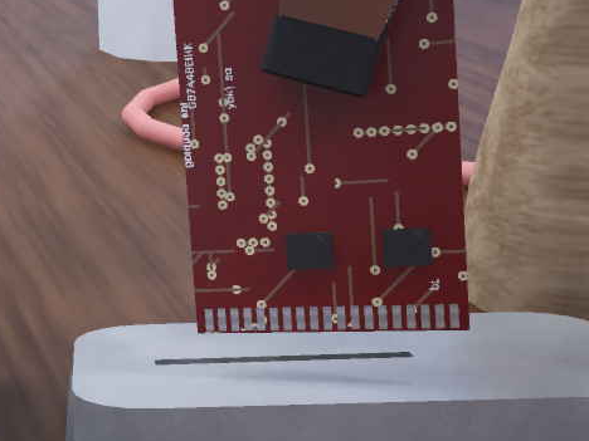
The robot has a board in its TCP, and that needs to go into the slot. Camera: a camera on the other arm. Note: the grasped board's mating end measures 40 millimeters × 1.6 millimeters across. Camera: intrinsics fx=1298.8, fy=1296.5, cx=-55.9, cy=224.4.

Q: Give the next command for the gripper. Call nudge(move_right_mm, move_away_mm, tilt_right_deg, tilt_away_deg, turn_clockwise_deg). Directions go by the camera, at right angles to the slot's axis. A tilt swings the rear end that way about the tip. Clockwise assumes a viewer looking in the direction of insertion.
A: nudge(-7.3, 15.2, 2, -1, -16)
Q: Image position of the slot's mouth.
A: (281, 358)
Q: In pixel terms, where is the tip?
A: (329, 331)
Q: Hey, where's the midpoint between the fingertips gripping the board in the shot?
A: (317, 79)
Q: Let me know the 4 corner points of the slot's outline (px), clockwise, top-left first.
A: (154, 359), (409, 351), (414, 357), (155, 365)
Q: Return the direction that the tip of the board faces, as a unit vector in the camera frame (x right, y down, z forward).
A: [0.10, 0.99, 0.12]
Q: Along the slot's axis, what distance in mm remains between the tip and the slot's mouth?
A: 8 mm
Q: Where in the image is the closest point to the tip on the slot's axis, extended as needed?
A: (280, 309)
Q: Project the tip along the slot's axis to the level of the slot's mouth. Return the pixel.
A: (330, 384)
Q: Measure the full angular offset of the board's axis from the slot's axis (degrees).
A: 2.6
